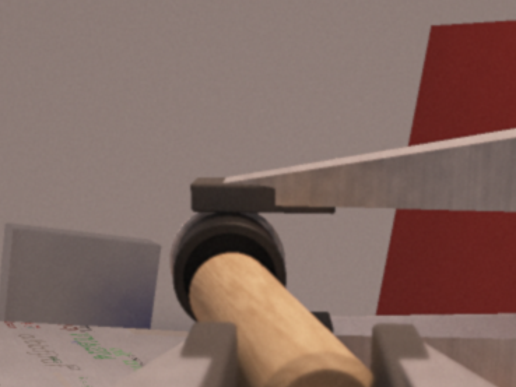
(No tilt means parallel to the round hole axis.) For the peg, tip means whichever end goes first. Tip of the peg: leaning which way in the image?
Left
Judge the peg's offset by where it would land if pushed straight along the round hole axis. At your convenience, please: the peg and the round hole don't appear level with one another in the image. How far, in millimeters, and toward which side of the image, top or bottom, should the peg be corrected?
Toward the top, 2.6 mm
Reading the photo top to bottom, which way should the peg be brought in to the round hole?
Toward the top
